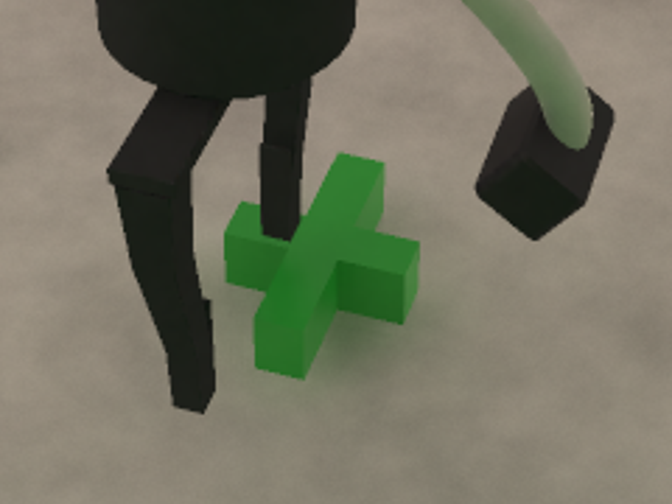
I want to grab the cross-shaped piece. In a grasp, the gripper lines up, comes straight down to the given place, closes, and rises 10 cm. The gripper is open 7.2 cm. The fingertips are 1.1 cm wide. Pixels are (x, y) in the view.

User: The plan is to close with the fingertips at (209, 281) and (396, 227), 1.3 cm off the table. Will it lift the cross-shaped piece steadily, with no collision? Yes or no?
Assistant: Yes
